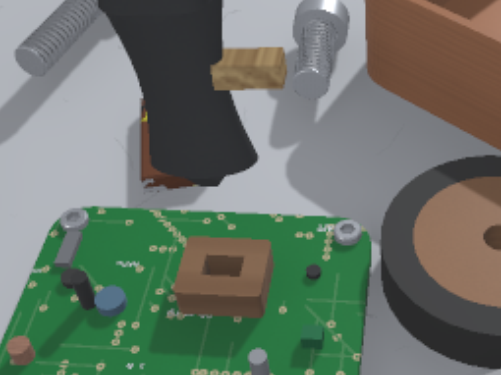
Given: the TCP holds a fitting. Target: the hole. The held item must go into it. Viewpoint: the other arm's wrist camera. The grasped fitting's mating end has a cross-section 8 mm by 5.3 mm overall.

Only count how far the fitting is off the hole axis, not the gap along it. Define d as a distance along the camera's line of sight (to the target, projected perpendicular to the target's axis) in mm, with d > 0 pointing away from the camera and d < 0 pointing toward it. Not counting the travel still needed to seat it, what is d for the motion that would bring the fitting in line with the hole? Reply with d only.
-3.9
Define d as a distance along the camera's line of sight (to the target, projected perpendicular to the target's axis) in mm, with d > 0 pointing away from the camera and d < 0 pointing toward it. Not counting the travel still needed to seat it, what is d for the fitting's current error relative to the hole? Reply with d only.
3.9
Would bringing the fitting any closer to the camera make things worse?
No
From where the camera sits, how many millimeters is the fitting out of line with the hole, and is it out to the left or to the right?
1.1 mm, to the right
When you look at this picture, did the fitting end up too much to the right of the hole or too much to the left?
right
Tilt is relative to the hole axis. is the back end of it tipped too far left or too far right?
left
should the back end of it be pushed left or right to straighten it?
right
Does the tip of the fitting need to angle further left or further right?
Further left
